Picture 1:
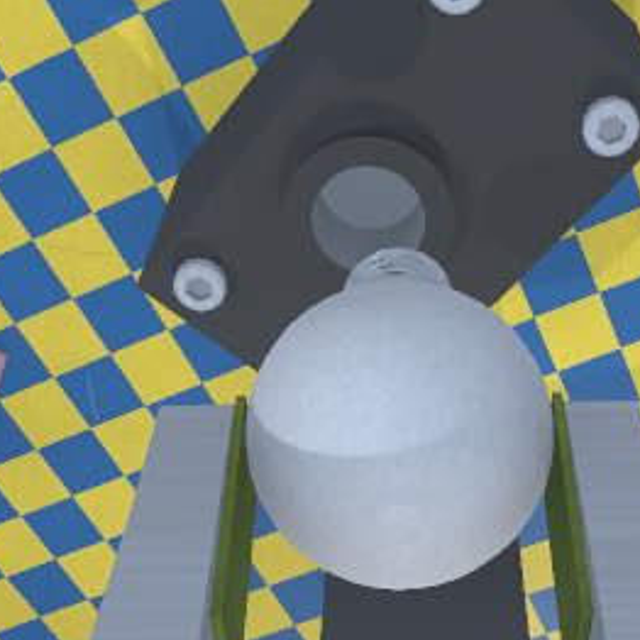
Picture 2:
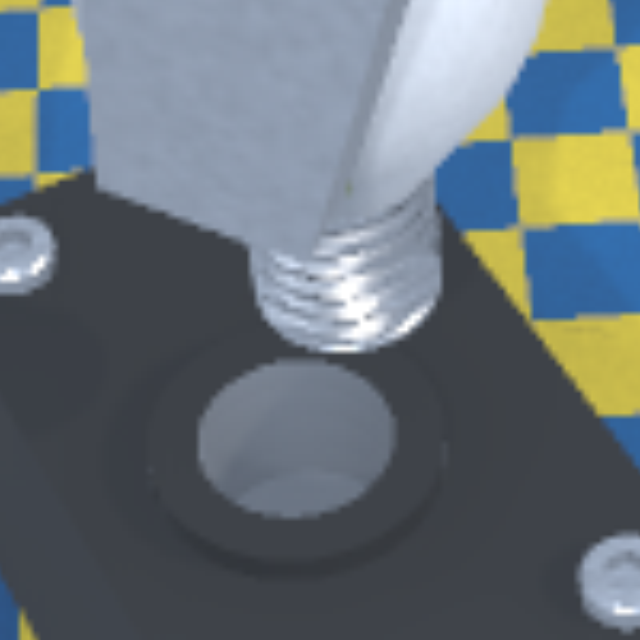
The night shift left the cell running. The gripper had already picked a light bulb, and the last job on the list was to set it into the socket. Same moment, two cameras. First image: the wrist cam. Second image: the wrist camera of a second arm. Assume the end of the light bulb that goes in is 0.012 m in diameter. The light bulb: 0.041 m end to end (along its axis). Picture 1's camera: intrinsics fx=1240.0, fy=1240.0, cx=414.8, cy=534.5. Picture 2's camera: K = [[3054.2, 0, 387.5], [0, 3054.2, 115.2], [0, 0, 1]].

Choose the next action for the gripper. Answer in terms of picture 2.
Move the light bulb 4.3 mm left and 1.7 mm towards the camera. Then guide it straight in.
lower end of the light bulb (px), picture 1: (398, 297)
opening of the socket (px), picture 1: (368, 221)
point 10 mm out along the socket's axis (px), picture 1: (366, 260)
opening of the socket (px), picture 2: (295, 437)
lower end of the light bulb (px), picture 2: (348, 285)
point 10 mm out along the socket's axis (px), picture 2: (285, 337)
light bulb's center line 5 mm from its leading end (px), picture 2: (342, 230)
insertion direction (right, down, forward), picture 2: [0.05, 0.69, 0.72]
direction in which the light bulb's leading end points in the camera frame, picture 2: [0.07, 0.71, 0.70]
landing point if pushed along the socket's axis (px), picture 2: (359, 409)
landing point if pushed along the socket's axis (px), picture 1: (398, 246)
